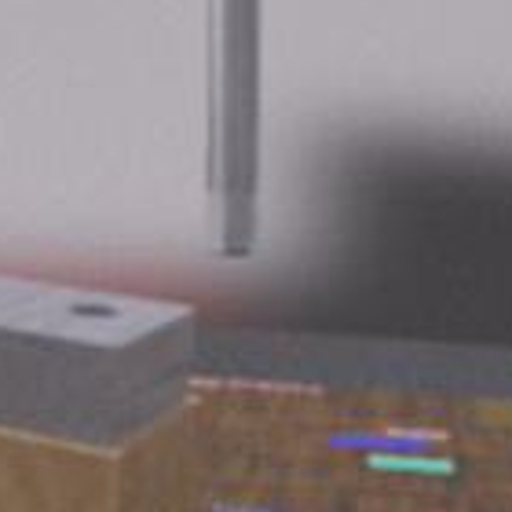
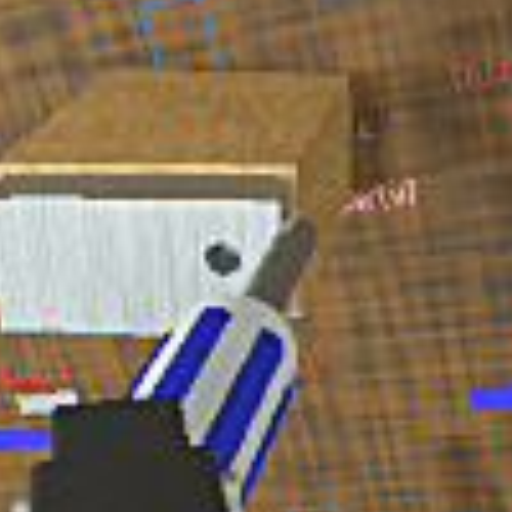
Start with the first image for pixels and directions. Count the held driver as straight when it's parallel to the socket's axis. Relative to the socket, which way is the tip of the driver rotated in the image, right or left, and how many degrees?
Right, 5 degrees
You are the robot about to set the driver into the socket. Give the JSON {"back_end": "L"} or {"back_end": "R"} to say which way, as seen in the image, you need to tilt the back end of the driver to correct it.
{"back_end": "R"}
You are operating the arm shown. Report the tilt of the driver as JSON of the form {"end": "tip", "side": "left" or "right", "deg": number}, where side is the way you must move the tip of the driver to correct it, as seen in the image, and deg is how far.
{"end": "tip", "side": "left", "deg": 5}
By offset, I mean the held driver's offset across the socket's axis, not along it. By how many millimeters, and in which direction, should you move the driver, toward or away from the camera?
4.7 mm toward the camera
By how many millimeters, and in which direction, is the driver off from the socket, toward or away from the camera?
4.7 mm away from the camera
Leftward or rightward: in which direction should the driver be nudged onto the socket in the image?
Leftward
